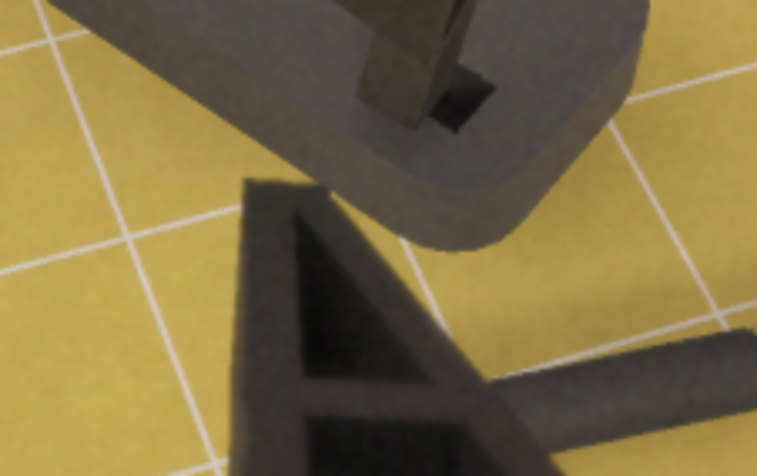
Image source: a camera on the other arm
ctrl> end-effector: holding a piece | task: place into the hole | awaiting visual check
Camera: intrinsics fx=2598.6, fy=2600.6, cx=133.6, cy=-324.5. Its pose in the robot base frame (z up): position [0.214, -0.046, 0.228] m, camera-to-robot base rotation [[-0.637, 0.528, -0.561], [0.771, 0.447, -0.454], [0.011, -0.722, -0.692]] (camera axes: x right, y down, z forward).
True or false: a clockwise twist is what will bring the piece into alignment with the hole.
True
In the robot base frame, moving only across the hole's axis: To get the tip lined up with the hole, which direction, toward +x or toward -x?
-x
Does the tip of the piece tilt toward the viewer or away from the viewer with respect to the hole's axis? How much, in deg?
0°
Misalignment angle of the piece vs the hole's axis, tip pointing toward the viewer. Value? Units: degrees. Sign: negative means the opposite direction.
0
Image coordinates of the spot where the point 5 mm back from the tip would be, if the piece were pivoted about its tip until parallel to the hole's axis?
(406, 62)
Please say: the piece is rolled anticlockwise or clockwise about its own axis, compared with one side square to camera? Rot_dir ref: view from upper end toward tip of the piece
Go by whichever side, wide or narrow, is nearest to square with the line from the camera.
clockwise
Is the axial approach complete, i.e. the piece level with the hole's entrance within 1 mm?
yes
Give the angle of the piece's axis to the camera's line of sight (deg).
38
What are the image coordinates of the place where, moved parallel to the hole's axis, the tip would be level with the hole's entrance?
(401, 95)
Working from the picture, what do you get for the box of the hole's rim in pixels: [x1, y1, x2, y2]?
[394, 48, 497, 132]
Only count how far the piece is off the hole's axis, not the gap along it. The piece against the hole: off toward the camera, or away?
toward the camera
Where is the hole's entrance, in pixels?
(446, 90)
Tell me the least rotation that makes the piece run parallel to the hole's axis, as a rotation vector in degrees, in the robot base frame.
[5, 3, 0]
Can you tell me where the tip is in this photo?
(401, 92)
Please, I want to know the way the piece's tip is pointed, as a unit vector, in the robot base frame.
[0.05, -0.09, -0.99]
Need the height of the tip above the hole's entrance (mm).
0.6
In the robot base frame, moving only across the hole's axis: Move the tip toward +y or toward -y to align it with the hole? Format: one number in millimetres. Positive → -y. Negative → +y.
-3.1
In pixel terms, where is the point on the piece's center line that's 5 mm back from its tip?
(410, 63)
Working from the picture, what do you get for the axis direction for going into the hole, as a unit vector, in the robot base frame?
[0.00, 0.00, -1.00]
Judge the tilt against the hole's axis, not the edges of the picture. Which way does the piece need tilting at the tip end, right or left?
Right
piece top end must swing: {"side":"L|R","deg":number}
{"side":"L","deg":6}
